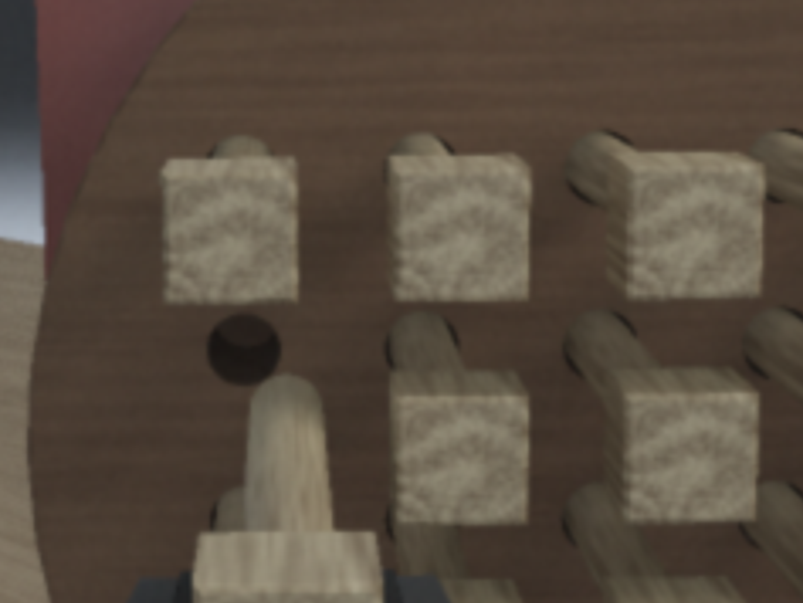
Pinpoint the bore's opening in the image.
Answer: (243, 350)
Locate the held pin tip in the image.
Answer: (286, 408)
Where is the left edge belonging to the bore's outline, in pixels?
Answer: (206, 349)
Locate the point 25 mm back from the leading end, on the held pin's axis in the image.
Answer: (286, 479)
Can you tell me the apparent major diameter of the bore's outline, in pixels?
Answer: 75 px
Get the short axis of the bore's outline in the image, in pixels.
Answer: 73 px
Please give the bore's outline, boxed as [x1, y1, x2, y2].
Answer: [206, 313, 280, 386]
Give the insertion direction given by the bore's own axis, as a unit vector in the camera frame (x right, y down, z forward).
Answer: [0.01, -0.15, 0.99]
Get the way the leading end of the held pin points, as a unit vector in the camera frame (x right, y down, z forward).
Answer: [0.02, -0.15, 0.99]
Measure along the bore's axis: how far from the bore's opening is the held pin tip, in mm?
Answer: Can't tell exactly from nearly end-on: roughly 13 to 35 mm. A side view would help.
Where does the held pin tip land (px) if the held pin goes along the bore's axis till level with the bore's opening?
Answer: (285, 345)
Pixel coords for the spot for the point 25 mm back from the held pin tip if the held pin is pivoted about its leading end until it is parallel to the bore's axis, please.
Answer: (287, 480)
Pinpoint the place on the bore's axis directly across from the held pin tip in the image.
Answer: (238, 413)
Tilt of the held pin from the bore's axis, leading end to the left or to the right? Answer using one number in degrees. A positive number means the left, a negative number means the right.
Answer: 0
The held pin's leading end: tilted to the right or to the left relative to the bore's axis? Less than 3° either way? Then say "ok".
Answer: ok
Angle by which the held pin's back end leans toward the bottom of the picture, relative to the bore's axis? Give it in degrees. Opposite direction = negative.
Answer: 0
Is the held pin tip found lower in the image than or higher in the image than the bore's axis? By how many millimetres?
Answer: higher, 0.5 mm
